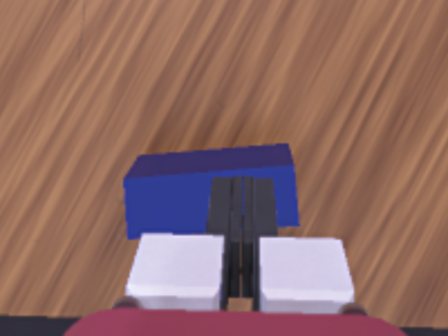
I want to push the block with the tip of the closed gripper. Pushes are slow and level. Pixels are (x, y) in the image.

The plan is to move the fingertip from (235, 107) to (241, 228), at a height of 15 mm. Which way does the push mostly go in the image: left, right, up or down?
down

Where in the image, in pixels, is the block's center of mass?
(213, 187)

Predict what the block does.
It slides, and turns clockwise by about 55° (seen from above).
